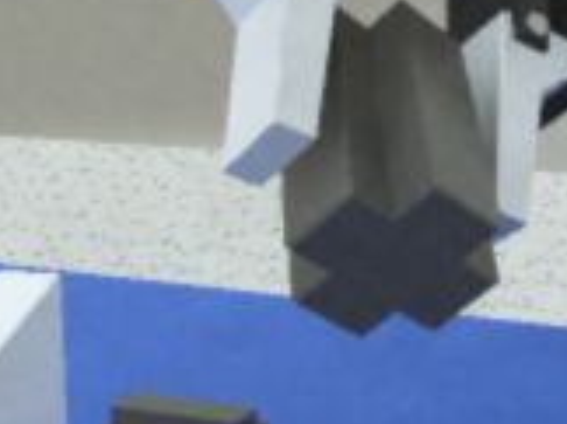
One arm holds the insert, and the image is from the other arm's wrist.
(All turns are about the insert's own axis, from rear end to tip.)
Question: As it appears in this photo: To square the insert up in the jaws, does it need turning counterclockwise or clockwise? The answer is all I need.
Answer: counterclockwise

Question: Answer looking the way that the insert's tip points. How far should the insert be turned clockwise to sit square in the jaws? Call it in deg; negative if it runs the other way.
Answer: 12

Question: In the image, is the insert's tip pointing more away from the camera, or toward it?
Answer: toward

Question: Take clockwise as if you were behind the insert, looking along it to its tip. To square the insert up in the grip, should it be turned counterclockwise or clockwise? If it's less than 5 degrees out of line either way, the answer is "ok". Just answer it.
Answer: clockwise
